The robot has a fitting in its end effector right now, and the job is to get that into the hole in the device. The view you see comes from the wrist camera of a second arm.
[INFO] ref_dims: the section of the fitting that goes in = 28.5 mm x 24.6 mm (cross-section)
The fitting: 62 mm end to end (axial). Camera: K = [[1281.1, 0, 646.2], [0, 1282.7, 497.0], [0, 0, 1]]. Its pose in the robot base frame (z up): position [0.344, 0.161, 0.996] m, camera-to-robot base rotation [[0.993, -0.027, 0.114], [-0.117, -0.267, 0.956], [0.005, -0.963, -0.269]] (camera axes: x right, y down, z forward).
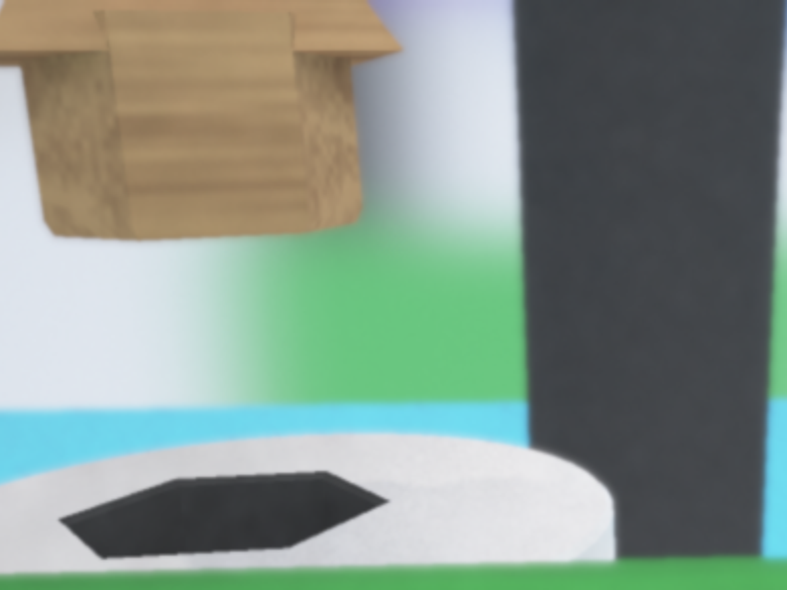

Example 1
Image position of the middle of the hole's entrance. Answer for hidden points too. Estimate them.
(226, 510)

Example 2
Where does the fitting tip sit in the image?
(211, 229)

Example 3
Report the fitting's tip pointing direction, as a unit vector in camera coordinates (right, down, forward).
[0.02, 0.96, 0.27]

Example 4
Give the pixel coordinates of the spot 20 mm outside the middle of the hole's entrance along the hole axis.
(202, 303)

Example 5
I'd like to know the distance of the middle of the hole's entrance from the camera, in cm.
13.1 cm

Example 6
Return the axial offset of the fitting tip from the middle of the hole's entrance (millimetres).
27 mm

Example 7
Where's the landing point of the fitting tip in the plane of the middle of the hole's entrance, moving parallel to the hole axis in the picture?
(242, 502)

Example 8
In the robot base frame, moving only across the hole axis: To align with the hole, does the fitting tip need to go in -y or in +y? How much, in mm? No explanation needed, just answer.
-y, 2 mm

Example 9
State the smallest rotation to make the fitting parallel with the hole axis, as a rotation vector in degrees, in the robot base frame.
[0, 0, 0]

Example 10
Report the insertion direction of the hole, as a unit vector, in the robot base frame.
[0.03, 0.00, -1.00]

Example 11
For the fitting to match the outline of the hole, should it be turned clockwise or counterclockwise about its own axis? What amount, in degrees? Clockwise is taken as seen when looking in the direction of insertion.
clockwise, 16°

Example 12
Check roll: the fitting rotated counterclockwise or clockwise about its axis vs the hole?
counterclockwise

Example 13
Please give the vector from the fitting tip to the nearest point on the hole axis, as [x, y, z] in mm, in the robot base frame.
[-1.1, -2.5, 0.0]

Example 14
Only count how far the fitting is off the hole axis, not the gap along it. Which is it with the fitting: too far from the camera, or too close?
Too far from the camera, 2 mm.

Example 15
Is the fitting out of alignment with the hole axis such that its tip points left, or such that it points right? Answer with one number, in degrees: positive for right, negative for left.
0

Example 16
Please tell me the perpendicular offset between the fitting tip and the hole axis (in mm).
3 mm
